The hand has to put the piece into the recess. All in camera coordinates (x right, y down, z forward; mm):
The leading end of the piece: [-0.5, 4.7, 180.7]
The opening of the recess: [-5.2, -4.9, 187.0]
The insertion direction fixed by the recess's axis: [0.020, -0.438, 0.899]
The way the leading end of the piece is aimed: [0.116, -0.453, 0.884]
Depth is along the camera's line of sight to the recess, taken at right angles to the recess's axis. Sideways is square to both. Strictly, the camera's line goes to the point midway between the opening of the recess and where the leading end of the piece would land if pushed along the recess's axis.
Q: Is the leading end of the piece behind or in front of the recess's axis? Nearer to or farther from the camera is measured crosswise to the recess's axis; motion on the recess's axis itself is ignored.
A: Behind
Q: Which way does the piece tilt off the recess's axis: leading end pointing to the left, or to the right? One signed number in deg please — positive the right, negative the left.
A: 5
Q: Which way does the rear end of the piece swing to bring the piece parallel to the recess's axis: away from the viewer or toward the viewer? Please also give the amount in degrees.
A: Toward, 2°
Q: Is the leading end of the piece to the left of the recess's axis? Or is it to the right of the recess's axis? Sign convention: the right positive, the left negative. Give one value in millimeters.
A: 5
